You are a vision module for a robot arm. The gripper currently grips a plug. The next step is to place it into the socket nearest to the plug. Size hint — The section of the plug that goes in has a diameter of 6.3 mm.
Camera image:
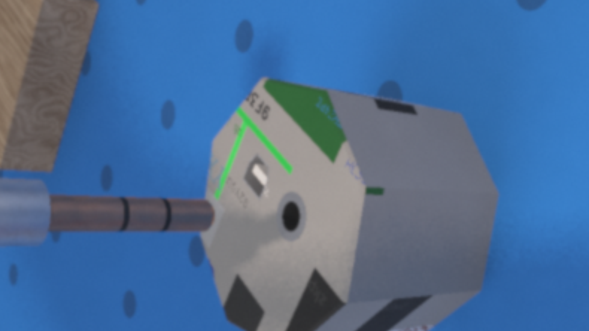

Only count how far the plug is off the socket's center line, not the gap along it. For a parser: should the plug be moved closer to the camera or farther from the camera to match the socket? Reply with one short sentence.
It should be moved farther from the camera.
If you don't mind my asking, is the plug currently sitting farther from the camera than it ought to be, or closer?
closer
